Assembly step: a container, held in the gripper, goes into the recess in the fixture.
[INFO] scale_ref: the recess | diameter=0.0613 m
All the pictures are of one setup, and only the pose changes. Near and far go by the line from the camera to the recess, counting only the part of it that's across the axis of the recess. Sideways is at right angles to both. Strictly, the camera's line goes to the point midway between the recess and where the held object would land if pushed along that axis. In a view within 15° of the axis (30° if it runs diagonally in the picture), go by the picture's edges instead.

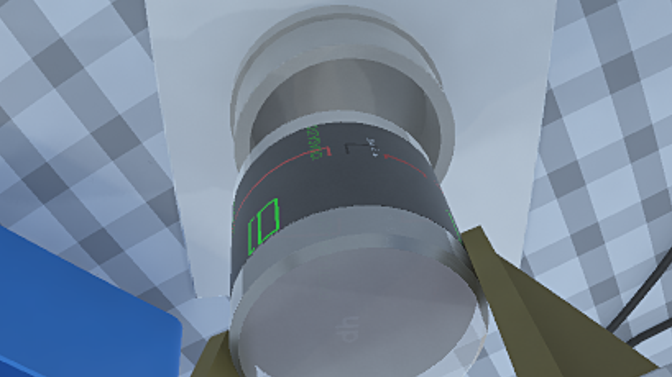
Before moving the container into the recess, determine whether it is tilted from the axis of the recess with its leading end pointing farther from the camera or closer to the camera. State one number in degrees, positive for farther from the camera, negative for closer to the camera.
0

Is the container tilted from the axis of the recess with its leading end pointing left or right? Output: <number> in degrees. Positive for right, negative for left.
0

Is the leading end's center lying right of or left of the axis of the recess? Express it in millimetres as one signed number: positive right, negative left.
-6.5

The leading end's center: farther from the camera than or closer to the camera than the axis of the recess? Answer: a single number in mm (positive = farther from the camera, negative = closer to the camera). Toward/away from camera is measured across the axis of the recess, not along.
+1.8

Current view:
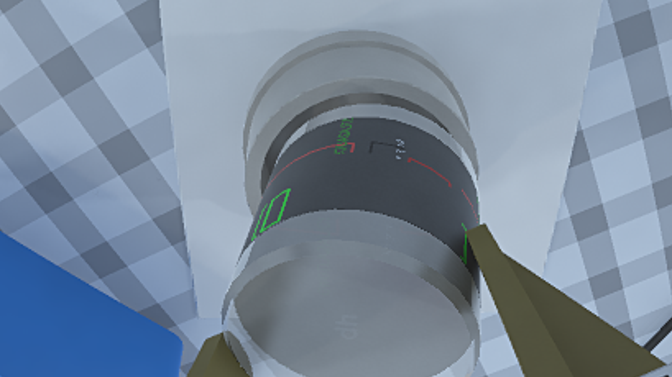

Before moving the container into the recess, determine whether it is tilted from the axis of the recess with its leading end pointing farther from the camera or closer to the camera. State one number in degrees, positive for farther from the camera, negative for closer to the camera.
-1

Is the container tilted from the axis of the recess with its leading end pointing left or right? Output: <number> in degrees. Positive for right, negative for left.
+11

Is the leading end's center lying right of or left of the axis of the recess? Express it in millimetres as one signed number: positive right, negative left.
+3.4

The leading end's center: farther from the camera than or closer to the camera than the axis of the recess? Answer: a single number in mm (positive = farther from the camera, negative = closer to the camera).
-3.5

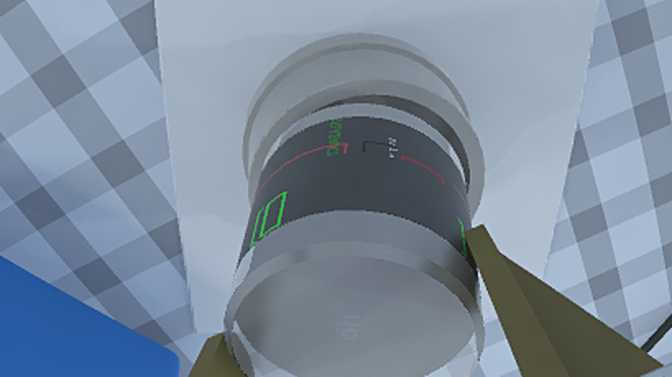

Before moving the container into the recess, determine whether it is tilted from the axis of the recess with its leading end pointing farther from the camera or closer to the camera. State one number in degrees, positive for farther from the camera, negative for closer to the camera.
-2

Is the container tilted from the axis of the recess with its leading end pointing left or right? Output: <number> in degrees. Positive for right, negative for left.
+10

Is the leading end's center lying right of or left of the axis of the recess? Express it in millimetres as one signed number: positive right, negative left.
-1.8

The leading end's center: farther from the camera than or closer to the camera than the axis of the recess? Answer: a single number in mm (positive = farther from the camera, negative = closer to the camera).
-3.5

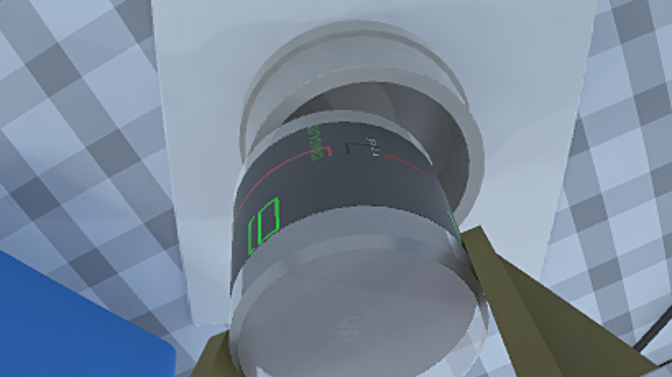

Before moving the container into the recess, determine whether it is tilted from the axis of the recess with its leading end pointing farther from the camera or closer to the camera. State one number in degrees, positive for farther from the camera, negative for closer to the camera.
0

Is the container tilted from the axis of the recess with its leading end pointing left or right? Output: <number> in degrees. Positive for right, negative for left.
0

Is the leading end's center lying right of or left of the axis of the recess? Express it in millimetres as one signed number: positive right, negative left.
-10.1

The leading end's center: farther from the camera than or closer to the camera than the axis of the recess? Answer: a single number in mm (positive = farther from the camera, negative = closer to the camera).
+2.0

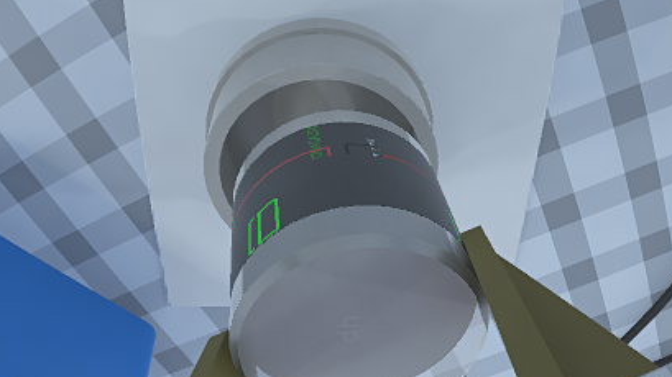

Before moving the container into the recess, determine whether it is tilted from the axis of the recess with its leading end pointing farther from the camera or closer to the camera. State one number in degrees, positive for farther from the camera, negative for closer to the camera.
+1

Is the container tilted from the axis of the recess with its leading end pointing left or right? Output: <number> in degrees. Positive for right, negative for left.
-4

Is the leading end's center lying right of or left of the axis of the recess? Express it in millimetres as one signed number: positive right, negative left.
+3.6

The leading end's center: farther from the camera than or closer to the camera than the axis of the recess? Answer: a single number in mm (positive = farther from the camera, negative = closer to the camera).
+2.2

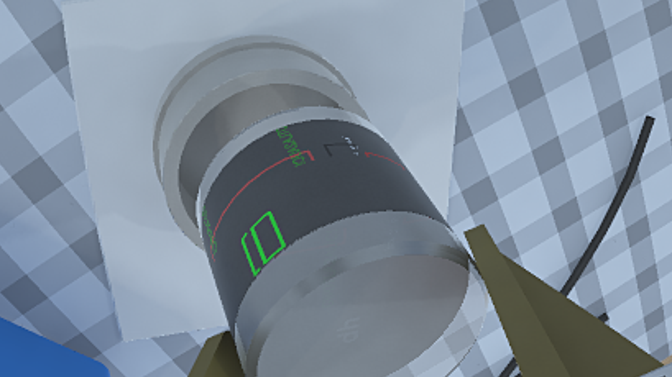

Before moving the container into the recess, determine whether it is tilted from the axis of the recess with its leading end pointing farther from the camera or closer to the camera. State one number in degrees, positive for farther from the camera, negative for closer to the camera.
-9

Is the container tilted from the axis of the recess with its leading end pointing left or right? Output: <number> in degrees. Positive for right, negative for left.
0

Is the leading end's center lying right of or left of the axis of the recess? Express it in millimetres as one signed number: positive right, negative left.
+3.8

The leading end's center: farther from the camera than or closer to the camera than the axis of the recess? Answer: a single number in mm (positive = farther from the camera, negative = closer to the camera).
-5.7

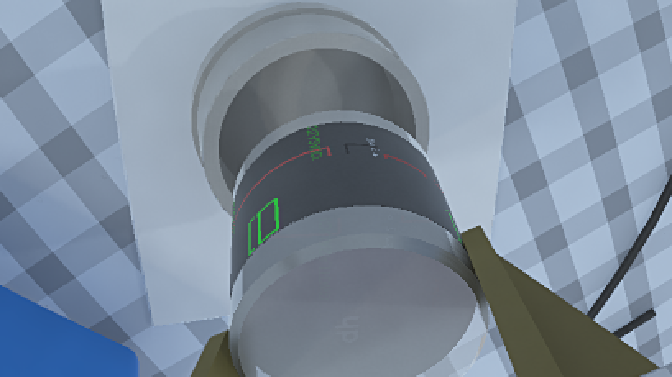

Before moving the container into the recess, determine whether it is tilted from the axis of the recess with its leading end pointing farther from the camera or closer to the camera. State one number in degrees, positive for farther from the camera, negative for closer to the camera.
-1

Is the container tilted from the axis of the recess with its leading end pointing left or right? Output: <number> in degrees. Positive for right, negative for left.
+9

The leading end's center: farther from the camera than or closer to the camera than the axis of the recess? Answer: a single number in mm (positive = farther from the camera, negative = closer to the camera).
+9.2

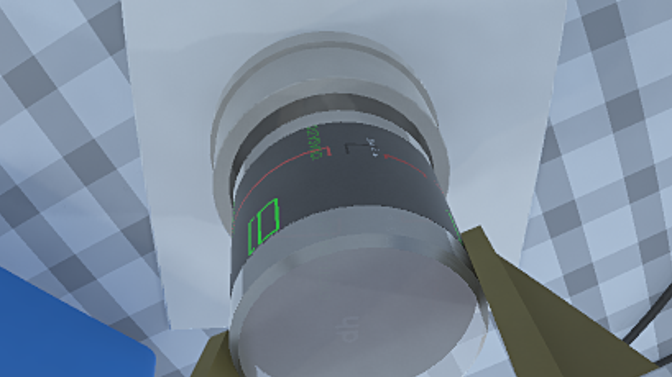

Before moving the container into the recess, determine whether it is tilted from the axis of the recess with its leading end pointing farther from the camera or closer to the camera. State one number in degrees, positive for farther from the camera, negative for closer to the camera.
0

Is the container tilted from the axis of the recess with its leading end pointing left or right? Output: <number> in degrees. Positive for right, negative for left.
0

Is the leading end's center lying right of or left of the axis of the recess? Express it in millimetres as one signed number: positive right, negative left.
0.0

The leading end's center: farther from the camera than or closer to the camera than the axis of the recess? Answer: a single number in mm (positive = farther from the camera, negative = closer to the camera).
0.0
